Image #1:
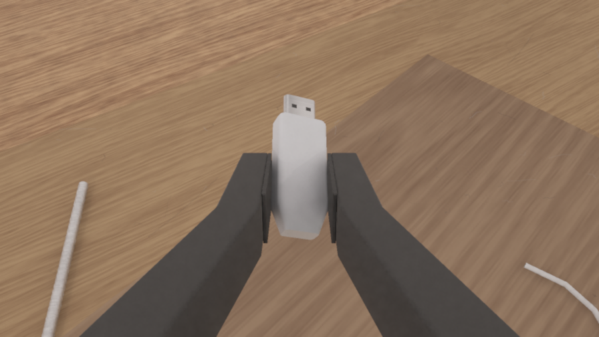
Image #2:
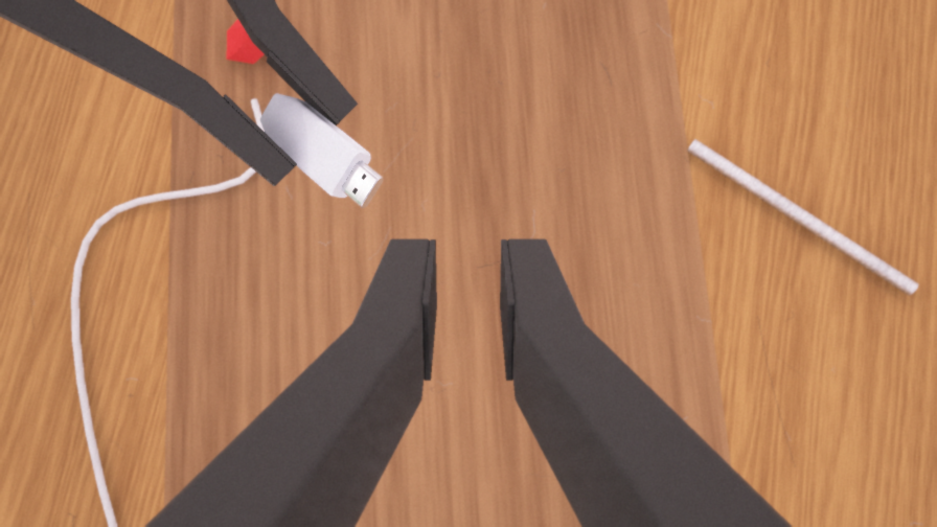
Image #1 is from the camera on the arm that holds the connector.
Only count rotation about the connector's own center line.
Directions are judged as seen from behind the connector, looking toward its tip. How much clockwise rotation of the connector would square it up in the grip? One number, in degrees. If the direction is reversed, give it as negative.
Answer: -22

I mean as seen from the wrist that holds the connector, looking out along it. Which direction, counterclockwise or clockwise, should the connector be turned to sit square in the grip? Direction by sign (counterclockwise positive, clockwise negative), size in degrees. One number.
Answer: +22
